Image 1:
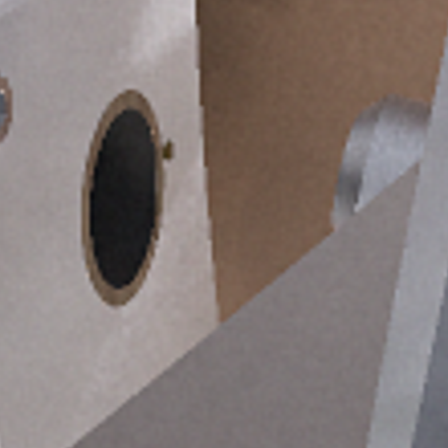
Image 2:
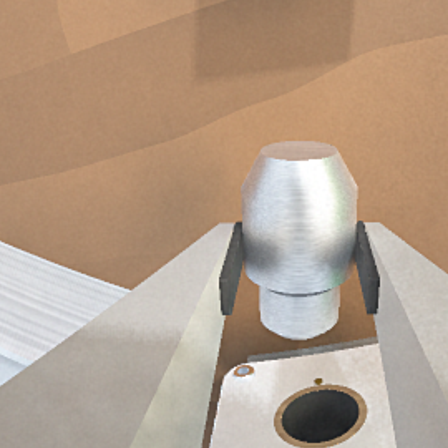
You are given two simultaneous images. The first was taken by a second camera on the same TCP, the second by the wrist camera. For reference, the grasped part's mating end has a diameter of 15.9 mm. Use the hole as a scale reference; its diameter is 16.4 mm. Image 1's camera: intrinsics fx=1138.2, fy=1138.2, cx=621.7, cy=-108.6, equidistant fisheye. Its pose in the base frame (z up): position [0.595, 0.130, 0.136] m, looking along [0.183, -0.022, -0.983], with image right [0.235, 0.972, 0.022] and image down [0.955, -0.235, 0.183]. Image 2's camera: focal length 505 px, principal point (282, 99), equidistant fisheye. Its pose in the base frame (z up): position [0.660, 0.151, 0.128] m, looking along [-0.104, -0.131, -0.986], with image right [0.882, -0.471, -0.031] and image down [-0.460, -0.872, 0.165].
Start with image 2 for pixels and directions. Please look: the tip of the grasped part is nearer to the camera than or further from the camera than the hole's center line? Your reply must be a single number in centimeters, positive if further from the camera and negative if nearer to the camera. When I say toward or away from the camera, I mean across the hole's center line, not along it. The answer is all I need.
0.89

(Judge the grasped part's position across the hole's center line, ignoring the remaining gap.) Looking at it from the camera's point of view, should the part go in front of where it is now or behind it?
front
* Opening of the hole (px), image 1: (125, 198)
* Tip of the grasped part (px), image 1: (347, 169)
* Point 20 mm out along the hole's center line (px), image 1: (340, 222)
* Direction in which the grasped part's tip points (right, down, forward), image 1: [-0.97, -0.23, -0.06]
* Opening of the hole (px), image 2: (320, 415)
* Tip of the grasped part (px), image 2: (299, 323)
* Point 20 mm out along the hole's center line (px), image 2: (303, 344)
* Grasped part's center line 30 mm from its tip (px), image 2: (299, 188)
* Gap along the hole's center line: 1.89 cm
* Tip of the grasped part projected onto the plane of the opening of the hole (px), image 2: (314, 388)
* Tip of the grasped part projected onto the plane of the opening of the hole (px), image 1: (158, 150)
